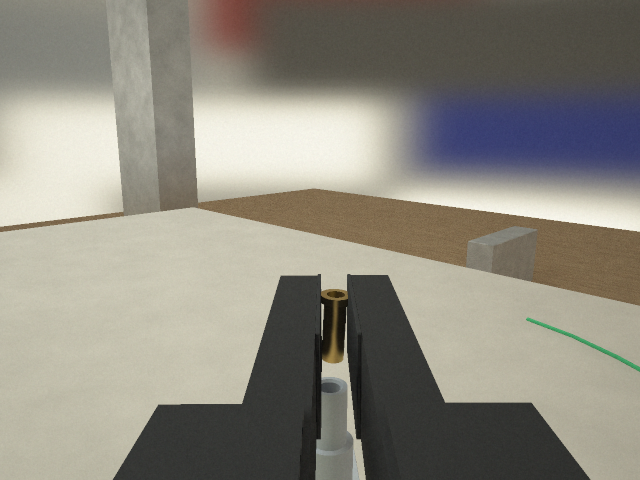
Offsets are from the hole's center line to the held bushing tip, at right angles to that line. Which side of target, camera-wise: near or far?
Near.
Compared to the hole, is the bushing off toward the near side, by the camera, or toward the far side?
Toward the near side, 2 mm.
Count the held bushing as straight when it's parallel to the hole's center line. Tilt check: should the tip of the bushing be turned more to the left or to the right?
right
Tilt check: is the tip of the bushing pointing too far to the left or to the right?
left
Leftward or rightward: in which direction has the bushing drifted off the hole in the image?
Rightward
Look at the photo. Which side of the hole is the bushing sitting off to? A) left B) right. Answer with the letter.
B
